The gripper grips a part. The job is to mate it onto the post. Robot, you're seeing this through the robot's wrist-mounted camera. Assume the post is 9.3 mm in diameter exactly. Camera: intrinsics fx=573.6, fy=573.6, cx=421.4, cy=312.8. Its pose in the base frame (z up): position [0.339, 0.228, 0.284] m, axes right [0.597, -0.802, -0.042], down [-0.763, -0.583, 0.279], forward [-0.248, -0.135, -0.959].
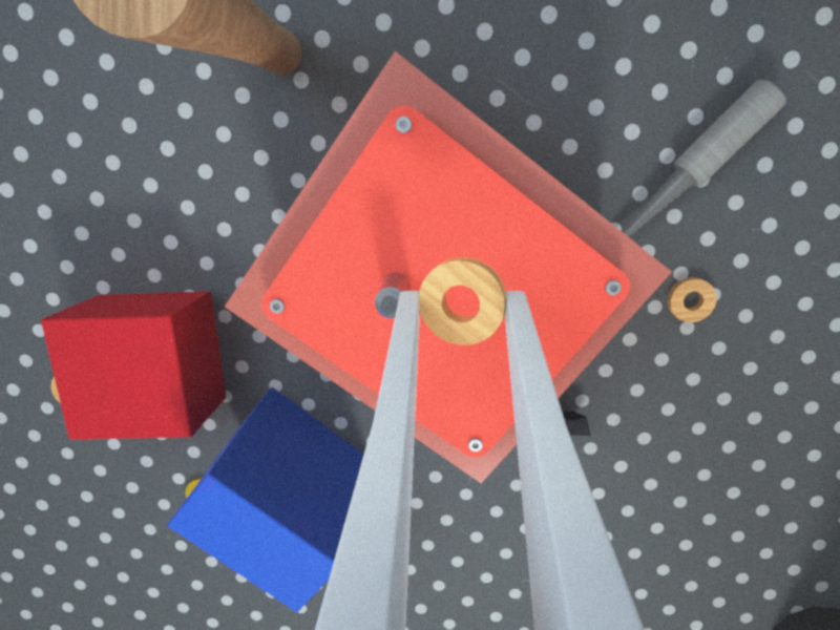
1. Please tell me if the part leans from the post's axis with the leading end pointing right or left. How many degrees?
right, 14°

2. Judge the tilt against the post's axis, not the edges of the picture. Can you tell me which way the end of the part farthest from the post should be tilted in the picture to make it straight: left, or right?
Right

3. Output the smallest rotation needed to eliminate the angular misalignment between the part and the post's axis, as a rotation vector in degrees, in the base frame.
[10, 11, 0]

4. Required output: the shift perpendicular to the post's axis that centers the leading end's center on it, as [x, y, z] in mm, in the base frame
[-16.6, 13.3, 0.0]

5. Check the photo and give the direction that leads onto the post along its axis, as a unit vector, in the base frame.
[0.00, 0.00, -1.00]

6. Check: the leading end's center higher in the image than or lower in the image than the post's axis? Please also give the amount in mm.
higher, 5 mm

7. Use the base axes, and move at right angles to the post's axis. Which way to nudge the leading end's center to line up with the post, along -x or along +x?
-x

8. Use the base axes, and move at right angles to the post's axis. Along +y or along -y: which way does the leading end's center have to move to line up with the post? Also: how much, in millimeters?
+y, 13 mm
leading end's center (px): x=464, y=298
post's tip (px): x=390, y=304
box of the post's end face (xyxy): [380, 295, 399, 313]
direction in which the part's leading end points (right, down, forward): [0.28, -0.31, 0.91]
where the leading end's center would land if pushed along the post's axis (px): x=463, y=287
